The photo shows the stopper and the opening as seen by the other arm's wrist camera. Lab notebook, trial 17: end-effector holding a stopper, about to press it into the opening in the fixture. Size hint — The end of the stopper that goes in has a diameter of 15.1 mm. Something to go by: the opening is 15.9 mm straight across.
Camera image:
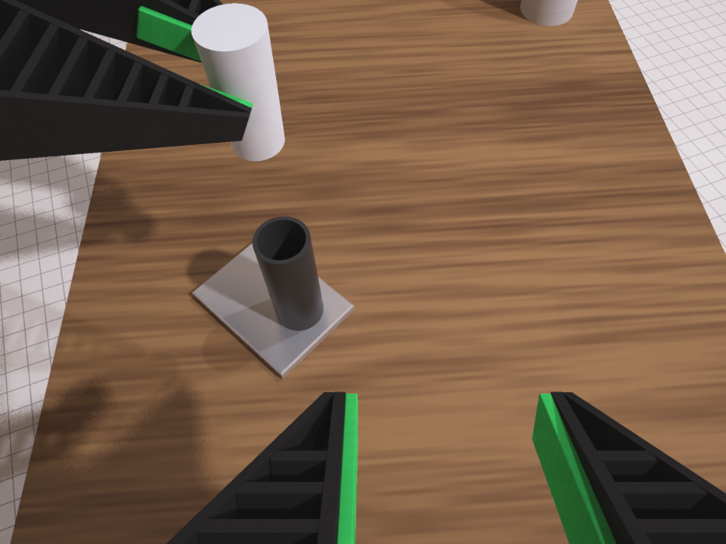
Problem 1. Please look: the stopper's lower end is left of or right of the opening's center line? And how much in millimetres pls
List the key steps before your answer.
Tip at [258, 141], opening at [281, 239]
Gap along the axis ≈ 42.7 mm
Pushed straight in, it lands at [282, 235]
Its miss has a component of 2.1 px right
Scale that way ≈ 3.12 px/mm
Offset = 2.1 / 3.12 = 0.7 mm
Final answer: 0.7 mm right

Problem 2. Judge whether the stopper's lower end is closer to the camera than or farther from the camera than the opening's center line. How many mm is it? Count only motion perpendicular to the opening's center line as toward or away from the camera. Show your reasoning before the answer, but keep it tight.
Tip at [258, 141], opening at [281, 239]
Gap along the axis ≈ 42.7 mm
Pushed straight in, it lands at [282, 235]
Its miss has a component of 3.9 px farther from the camera
Scale that way ≈ 2.51 px/mm
Offset = 3.9 / 2.51 = 1.6 mm
Final answer: 1.6 mm farther
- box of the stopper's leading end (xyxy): [231, 122, 284, 161]
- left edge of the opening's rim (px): [257, 245]
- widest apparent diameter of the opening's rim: 50 px
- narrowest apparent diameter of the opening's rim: 40 px
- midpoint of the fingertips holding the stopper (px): [255, 92]
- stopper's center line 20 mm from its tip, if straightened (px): [242, 79]
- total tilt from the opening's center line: 0°
